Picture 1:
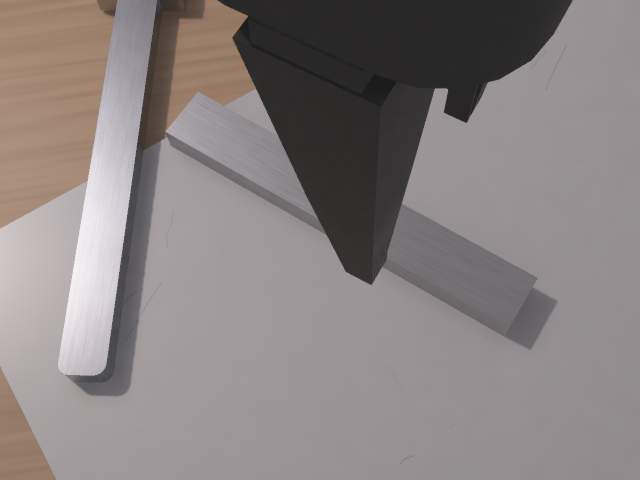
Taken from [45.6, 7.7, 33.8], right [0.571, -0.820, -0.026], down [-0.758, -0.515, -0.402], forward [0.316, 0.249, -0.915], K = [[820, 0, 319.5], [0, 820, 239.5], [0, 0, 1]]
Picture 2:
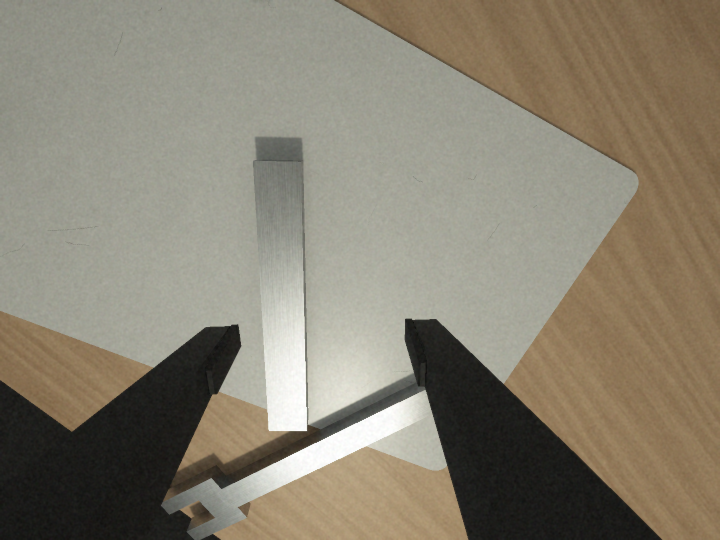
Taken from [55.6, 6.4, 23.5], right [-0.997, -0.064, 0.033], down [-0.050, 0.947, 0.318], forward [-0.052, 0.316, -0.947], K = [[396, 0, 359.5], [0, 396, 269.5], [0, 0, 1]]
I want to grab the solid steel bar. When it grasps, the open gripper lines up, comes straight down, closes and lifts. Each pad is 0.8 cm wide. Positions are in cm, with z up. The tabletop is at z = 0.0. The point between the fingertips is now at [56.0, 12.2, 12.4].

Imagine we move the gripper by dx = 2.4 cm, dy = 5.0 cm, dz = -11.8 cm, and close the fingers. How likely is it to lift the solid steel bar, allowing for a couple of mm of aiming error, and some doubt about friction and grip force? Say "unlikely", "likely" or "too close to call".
likely

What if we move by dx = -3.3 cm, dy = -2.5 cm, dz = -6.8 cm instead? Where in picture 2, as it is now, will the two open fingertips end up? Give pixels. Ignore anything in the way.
[350, 217] and [460, 214]

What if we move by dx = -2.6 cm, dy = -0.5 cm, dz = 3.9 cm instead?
[314, 404] and [547, 395]
